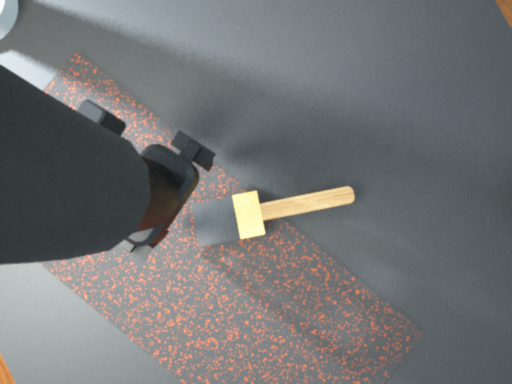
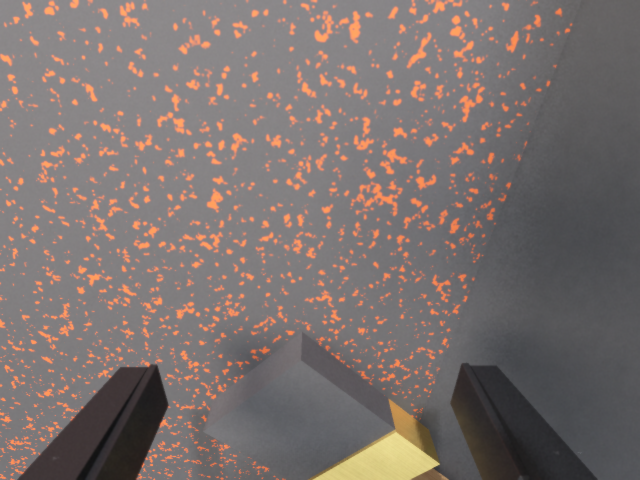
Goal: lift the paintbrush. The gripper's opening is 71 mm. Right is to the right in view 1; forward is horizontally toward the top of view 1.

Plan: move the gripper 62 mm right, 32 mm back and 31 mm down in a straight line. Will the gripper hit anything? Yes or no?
Yes
